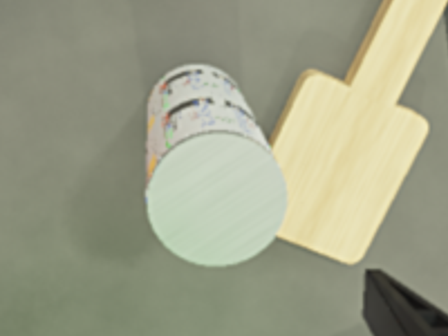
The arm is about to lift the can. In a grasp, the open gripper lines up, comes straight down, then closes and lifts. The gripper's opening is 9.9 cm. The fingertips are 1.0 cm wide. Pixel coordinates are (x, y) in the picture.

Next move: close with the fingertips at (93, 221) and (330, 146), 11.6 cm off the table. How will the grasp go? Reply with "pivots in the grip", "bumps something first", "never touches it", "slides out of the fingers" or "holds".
holds
